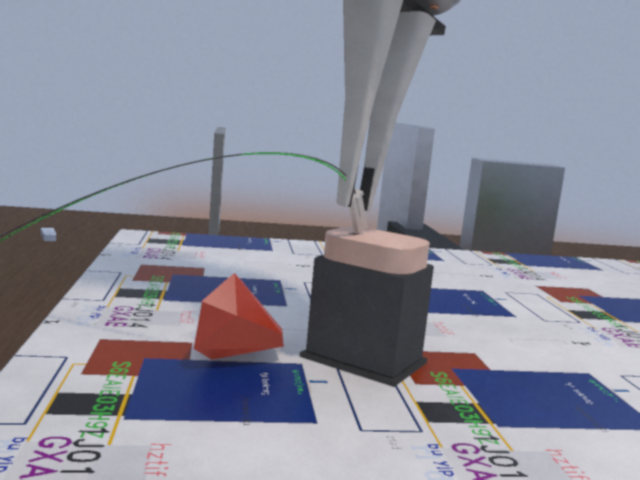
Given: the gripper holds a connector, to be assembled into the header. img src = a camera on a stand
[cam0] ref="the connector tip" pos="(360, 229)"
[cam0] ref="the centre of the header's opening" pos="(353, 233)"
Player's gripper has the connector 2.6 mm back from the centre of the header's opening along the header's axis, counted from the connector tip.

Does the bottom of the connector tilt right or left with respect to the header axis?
right
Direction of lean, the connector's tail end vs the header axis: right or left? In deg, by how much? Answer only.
left, 12.6 degrees
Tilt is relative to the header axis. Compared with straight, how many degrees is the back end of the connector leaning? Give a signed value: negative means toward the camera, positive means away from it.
-31.5°
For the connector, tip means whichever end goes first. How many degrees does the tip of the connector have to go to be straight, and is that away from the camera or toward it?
31.5°, toward the camera
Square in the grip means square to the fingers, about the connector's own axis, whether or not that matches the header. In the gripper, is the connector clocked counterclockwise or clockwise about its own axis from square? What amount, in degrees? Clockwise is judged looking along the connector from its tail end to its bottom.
Hard to tell from this view: probably between 22.0 degrees clockwise and 15.0 degrees counterclockwise. A closer look or another angle would help.
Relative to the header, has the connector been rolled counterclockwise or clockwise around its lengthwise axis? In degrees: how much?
Can't tell exactly from this view: probably between 39.0 degrees clockwise and 1.0 degrees clockwise. A closer look or another angle would help.
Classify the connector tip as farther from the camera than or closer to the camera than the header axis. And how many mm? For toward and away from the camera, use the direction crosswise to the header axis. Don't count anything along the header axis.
Unclear from this view: probably between 0 mm and 12 mm farther. I'd look again from closer, or from another side.
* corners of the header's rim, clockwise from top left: (346, 233), (353, 232), (360, 233), (354, 235)
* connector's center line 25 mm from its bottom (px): (354, 194)
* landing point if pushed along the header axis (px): (360, 233)
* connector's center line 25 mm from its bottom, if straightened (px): (365, 184)
